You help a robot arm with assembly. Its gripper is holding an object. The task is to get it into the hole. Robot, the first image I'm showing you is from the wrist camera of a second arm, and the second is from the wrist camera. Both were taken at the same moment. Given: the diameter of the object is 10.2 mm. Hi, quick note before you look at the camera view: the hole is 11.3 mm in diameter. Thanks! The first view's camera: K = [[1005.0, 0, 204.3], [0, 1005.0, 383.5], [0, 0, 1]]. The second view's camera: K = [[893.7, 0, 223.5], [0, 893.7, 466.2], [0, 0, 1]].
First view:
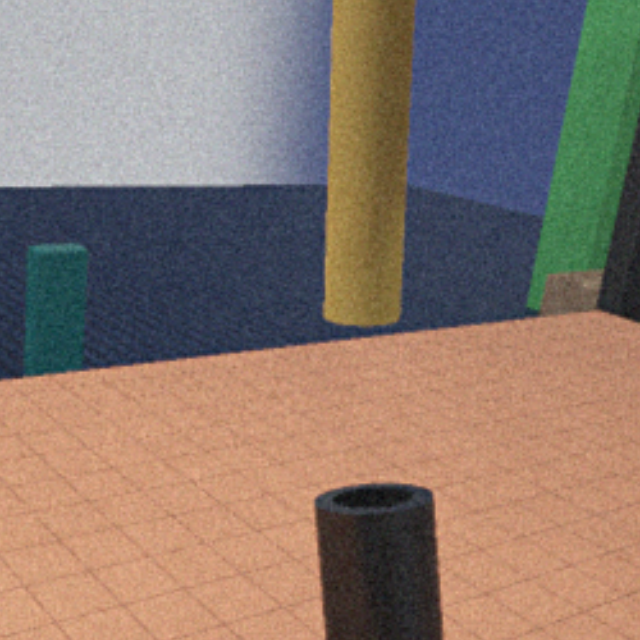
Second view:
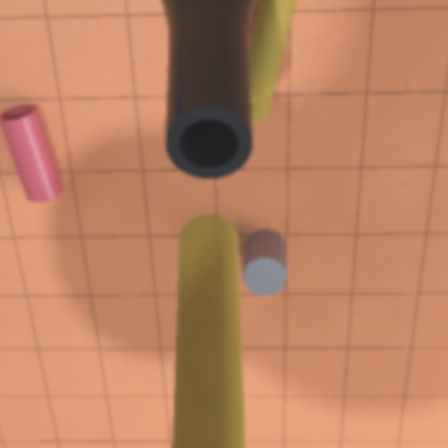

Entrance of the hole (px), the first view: x=373, y=497
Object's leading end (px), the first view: x=361, y=317
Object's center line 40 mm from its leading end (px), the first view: x=373, y=5
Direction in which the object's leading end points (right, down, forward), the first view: [0.01, 0.96, 0.28]
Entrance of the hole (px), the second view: x=208, y=144
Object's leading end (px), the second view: x=208, y=239
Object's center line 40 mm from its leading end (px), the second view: x=209, y=400
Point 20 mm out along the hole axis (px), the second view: x=209, y=219
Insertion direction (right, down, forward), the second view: [-0.01, -0.86, 0.52]
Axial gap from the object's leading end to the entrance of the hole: 25.4 mm
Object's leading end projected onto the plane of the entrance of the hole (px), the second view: x=208, y=142
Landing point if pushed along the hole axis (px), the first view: x=375, y=497

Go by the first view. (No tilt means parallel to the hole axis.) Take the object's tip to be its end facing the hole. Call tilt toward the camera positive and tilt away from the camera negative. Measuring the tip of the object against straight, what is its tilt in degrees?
-8°

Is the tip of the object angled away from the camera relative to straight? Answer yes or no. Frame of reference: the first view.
yes

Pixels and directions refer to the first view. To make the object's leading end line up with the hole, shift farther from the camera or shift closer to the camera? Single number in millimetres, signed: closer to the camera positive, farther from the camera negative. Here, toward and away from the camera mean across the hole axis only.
-0.2

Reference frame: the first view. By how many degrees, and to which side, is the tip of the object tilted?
6° to the left

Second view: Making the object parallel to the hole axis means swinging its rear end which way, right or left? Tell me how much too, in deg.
0°
